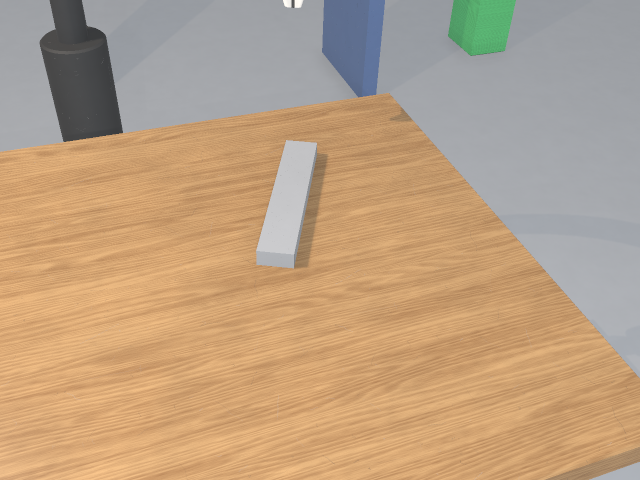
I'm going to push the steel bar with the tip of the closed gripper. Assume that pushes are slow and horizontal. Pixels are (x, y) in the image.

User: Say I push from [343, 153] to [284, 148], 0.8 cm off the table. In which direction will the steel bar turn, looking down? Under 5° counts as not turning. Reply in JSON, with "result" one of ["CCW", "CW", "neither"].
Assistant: {"result": "CCW"}
